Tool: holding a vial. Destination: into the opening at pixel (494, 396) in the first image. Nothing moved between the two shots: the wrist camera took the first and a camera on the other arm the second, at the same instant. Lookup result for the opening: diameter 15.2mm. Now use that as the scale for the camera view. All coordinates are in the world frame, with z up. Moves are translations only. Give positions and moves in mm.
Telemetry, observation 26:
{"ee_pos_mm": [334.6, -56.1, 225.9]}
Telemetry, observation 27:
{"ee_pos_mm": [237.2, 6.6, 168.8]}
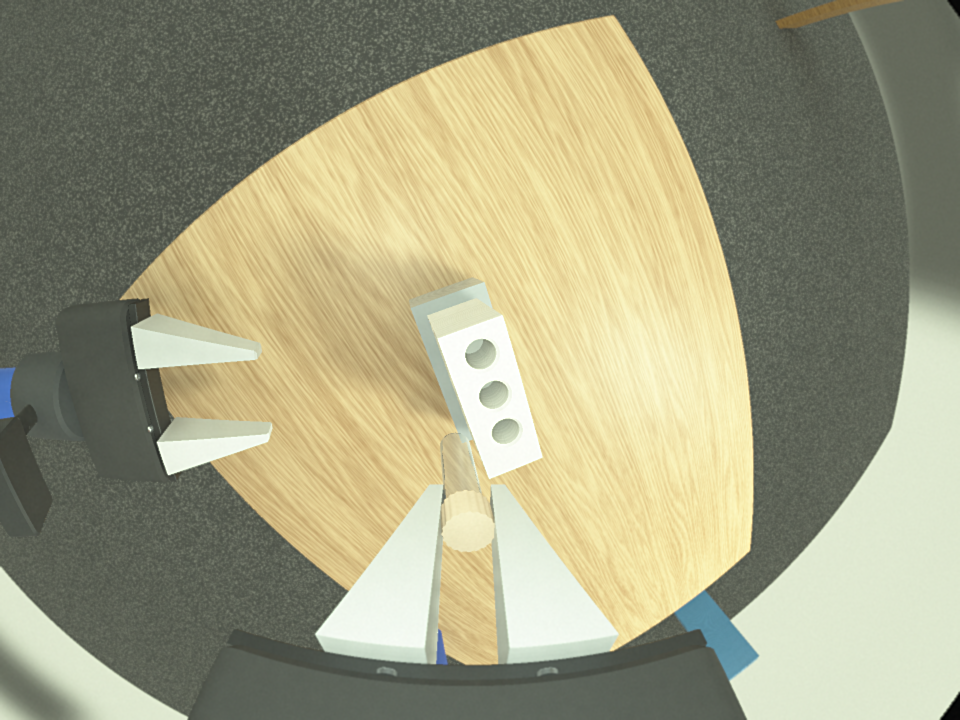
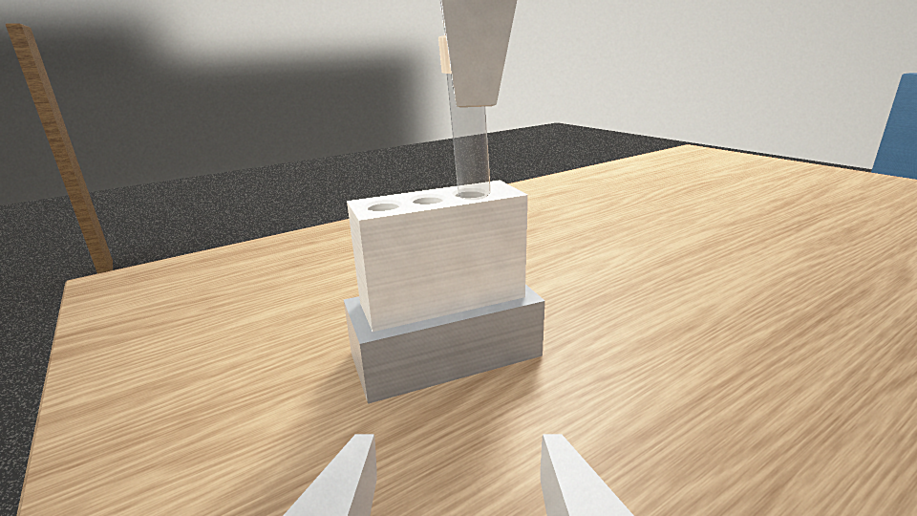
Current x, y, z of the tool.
[237.2, 6.6, 168.8]
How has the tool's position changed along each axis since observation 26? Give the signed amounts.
[-97.4, 62.7, -57.1]
